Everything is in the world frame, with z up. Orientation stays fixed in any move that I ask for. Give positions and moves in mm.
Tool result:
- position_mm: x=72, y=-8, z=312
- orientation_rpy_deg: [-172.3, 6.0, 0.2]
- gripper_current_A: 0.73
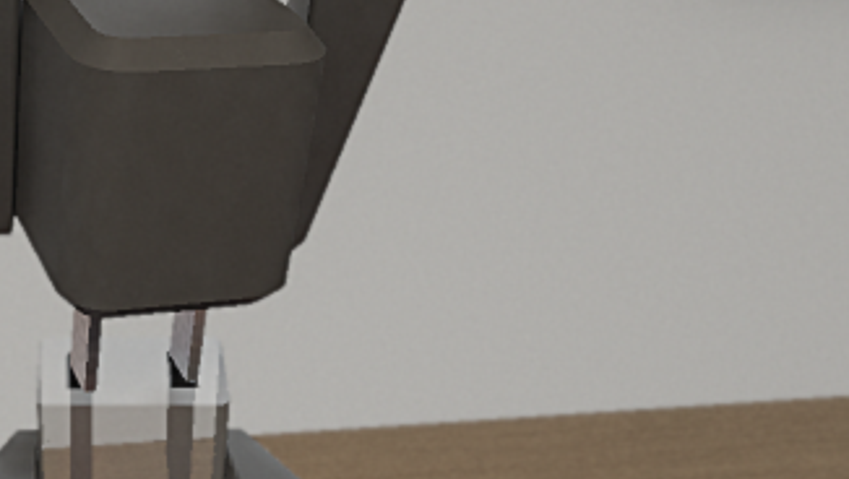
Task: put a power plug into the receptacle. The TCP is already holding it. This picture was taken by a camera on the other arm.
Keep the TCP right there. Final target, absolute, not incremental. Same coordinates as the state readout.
x=72, y=-8, z=312
